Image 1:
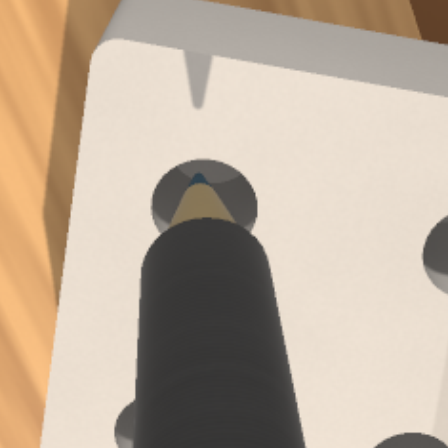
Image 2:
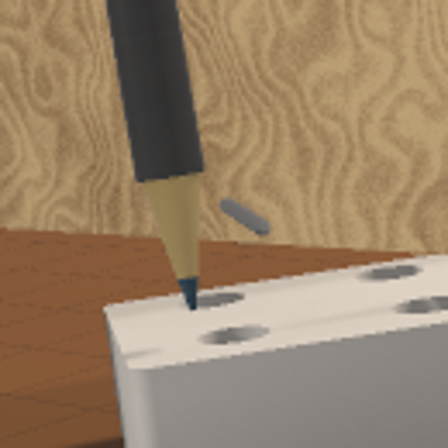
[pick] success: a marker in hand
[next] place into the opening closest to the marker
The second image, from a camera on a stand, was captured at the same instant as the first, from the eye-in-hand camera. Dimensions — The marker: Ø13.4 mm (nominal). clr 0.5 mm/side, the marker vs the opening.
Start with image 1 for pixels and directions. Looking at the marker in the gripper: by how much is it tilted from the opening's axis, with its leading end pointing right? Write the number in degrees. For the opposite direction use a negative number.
-5
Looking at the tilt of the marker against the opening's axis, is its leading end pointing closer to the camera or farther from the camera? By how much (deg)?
farther, 1°
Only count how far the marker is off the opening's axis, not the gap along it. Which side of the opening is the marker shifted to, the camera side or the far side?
The camera side, 7.2 mm.
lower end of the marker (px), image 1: [198, 177]
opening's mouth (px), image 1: [204, 208]
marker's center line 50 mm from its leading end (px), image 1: [216, 420]
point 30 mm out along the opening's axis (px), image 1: [190, 328]
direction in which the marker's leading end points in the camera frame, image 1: [-0.09, -0.36, 0.93]
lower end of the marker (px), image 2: [193, 310]
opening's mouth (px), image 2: [233, 335]
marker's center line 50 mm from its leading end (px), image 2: [149, 49]
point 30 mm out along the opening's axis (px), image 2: [212, 180]
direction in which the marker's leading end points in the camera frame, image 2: [0.17, 0.98, 0.04]
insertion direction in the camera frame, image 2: [0.14, 0.98, 0.13]
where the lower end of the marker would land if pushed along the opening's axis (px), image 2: [197, 342]
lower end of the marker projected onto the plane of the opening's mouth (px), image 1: [201, 158]
